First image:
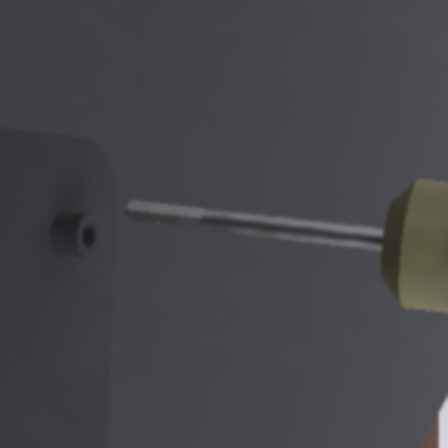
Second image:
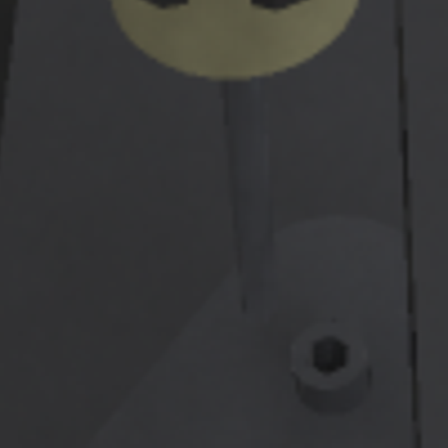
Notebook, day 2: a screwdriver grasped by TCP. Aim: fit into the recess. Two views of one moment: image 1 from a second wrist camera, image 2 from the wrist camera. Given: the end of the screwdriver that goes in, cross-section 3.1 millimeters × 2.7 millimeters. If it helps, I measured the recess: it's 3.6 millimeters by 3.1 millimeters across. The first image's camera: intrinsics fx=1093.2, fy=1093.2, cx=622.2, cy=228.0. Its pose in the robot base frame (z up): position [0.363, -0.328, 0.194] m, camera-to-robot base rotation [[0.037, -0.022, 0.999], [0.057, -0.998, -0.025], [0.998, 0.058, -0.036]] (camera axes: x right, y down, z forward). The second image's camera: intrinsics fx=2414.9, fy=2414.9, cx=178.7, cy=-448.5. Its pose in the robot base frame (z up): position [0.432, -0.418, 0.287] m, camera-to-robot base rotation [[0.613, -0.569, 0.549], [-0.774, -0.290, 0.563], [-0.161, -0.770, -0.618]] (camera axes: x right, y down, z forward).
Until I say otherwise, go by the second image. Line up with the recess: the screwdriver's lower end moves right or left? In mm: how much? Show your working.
Tip at (259, 307), recess at (328, 354)
Gap along the axis ≈ 6.6 mm
Pushed straight in, it lands at (271, 354)
Its miss has a component of 55.1 px left
Scale that way ≈ 12.42 px/mm
Offset = 55.1 / 12.42 = 4.4 mm
Answer: right, 4.4 mm

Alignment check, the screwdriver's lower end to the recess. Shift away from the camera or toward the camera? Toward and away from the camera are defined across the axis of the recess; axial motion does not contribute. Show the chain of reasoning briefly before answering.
The second image: tip at (259, 307), recess at (328, 354)
The first image: tip at (129, 210), recess at (89, 235)
Let g be the gap along the axis, d the offset away from the second image's camera, and s the offset to the right in the second image
s ≈ -4.4 mm
In the second image it looks 4.6 mm out along the axis: 0.55 g + 0.84 d + 0.02 s = 4.6
In the first image it looks 4.6 mm out along the axis: 0.88 g + 0.29 d + 0.37 s = 4.6
Solving: g = 6.7 mm, d = 1.2 mm
Answer: toward
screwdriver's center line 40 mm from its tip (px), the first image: (428, 244)
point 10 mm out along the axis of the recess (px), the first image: (161, 239)
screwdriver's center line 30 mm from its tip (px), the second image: (240, 54)
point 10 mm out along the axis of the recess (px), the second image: (312, 282)
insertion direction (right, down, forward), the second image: [0.16, 0.77, 0.62]
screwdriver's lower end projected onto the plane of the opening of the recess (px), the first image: (80, 207)
